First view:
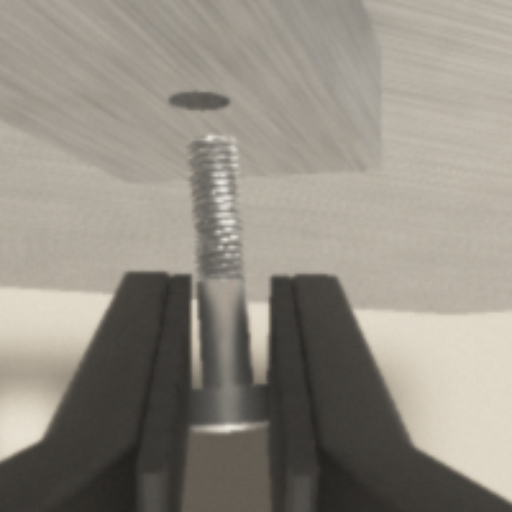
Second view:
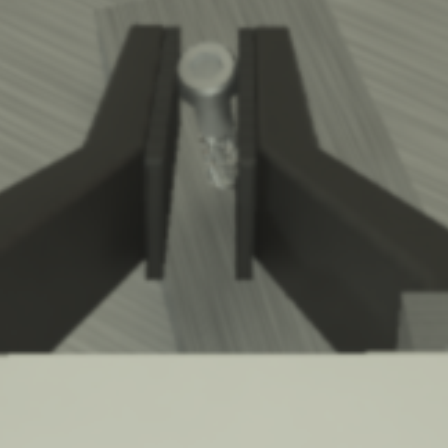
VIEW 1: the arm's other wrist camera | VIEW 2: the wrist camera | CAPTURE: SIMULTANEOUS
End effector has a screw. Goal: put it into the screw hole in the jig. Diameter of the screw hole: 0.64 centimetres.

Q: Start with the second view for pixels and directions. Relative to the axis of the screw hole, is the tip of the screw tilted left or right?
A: Right
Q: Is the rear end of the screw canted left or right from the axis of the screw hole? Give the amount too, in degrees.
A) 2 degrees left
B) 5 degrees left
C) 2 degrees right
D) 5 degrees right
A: B
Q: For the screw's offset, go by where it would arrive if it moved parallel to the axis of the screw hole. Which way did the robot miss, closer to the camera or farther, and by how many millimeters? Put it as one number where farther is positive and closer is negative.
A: -3.4 mm
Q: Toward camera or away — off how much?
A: 3.4 mm toward the camera.
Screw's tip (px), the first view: [211, 141]
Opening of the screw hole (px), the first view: [199, 101]
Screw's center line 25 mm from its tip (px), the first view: [229, 401]
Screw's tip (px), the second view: [224, 172]
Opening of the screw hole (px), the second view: [234, 168]
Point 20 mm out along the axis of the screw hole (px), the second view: [236, 95]
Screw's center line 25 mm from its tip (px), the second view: [207, 76]
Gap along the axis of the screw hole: 5.1 mm
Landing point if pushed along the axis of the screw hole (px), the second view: [224, 189]
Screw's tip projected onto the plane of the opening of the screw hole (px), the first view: [212, 91]
